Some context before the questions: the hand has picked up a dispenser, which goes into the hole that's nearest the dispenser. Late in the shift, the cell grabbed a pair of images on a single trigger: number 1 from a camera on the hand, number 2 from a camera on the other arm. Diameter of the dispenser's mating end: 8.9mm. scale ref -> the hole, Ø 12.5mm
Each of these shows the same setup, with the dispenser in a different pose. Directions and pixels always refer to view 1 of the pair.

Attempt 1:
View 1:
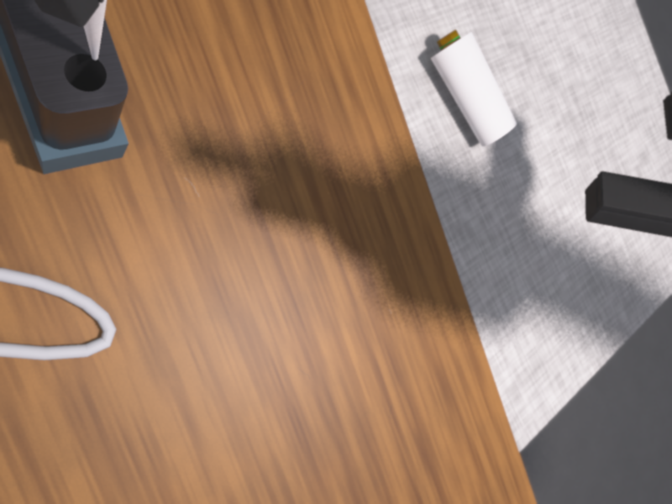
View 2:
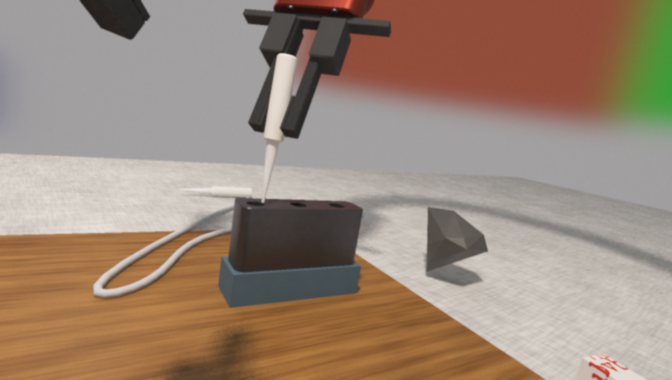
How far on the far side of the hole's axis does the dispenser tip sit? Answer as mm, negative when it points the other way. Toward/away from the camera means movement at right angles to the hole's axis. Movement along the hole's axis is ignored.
5

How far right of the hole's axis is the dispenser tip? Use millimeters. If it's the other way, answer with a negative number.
2
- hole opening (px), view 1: (85, 72)
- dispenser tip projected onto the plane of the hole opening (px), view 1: (94, 60)

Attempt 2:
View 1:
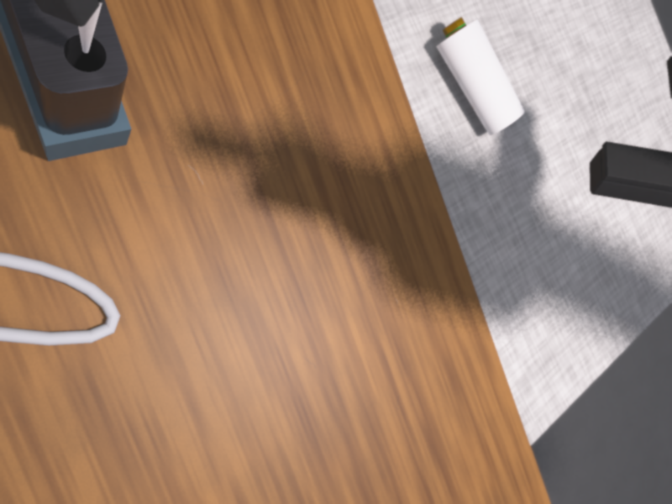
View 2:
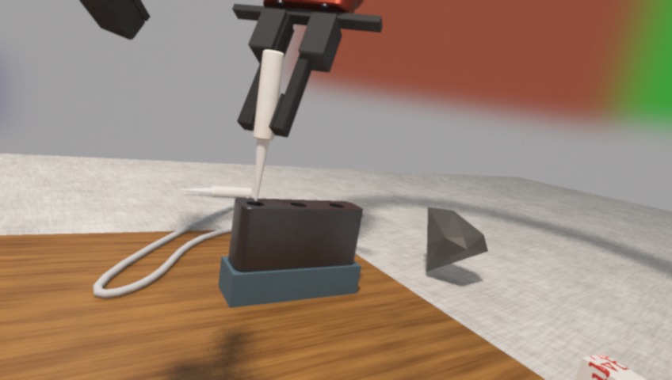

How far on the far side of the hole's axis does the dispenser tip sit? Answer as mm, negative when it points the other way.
0

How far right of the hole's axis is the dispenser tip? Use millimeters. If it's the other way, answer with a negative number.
0
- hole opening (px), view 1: (85, 53)
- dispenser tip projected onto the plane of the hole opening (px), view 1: (85, 53)
